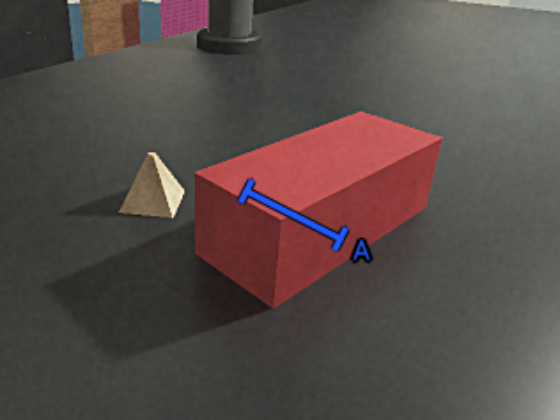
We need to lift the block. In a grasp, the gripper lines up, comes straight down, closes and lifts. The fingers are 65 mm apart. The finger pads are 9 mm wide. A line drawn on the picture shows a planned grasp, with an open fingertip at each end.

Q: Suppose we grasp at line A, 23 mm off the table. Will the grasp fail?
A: No
